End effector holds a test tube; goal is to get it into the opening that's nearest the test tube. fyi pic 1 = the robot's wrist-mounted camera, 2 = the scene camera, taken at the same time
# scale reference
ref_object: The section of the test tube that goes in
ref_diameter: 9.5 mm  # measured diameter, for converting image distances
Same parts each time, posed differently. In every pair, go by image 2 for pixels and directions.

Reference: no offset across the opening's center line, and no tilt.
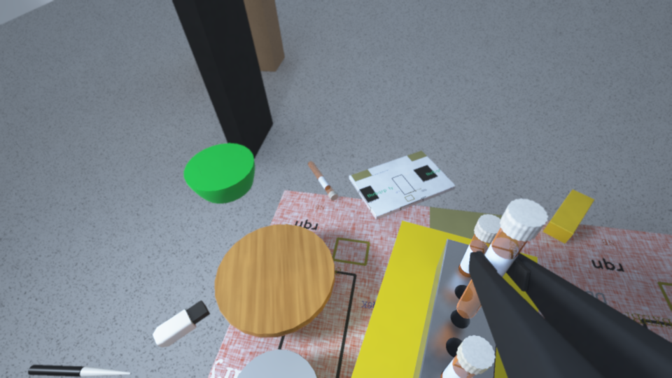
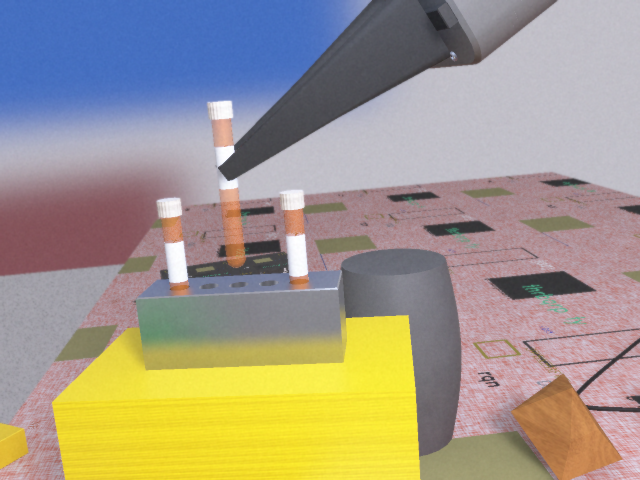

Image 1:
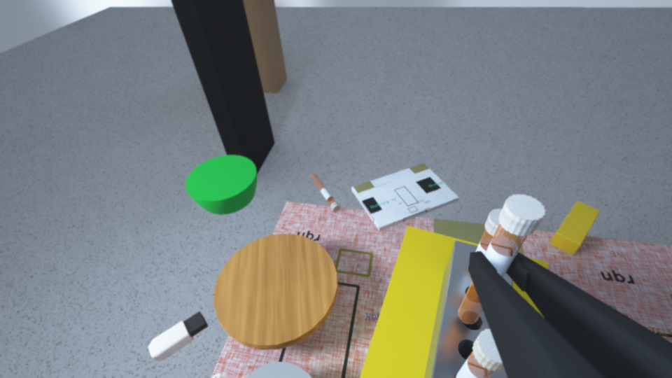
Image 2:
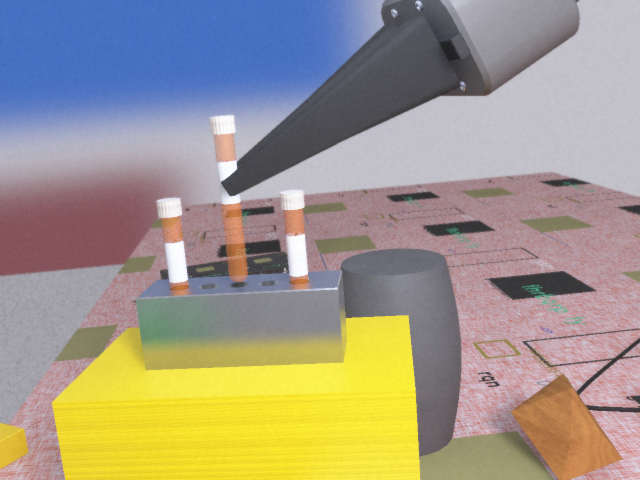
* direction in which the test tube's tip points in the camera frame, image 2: [0.08, 0.97, 0.22]
